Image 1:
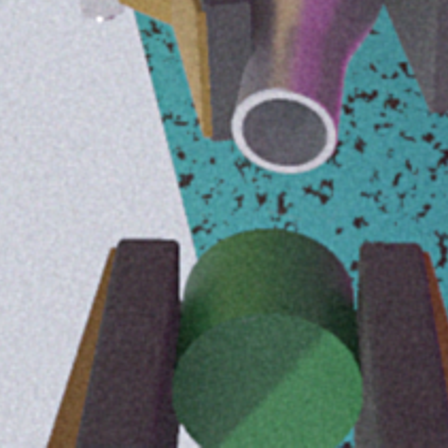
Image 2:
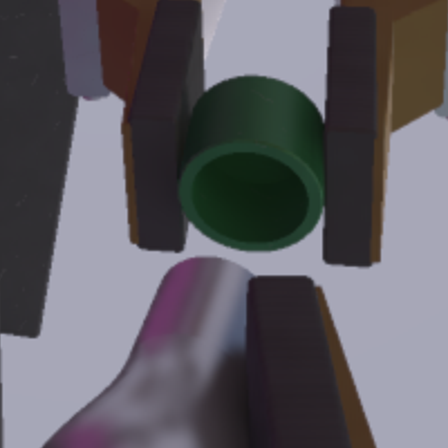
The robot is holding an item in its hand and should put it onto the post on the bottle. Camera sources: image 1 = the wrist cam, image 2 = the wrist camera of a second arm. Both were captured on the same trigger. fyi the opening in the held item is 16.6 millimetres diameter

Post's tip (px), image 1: [284, 132]
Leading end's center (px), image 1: [268, 300]
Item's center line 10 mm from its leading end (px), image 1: [268, 361]
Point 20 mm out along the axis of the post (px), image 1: [265, 242]
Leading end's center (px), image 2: [249, 198]
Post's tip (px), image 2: [216, 308]
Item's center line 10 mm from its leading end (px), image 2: [255, 151]
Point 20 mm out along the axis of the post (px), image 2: [249, 215]
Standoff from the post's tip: 27.0 mm
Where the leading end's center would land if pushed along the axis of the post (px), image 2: [205, 320]
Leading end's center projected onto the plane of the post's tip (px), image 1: [294, 144]
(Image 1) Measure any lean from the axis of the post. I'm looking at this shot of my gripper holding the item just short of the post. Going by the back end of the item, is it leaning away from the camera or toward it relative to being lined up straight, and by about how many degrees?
Toward the camera, 10°
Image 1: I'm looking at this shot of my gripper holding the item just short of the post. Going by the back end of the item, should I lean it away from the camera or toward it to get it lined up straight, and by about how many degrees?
Away from the camera, 10°
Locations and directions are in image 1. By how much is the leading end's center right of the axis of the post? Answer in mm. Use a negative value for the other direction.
1.6
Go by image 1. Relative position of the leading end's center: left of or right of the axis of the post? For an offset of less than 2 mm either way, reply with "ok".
ok
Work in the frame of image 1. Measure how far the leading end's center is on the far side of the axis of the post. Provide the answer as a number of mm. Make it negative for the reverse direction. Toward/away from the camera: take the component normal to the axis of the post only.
1.8
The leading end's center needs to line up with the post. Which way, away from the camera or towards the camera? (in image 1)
Towards
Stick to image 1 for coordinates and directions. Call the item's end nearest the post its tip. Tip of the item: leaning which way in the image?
Left
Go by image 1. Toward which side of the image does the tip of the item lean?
Left
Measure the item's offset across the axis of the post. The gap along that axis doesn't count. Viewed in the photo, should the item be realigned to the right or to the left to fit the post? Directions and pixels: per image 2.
Right
